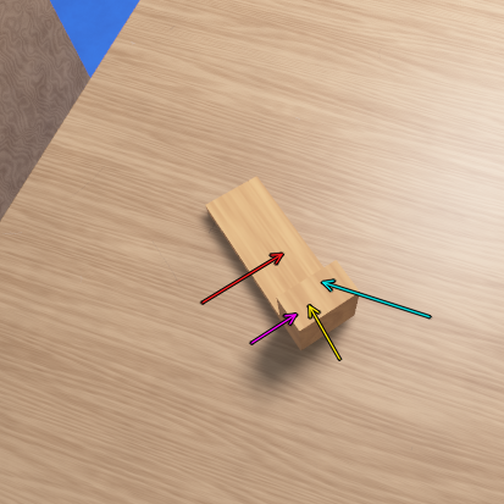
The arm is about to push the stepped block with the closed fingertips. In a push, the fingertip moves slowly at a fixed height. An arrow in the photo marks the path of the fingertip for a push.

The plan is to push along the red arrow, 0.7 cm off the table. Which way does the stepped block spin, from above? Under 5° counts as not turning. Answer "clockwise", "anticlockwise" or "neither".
clockwise
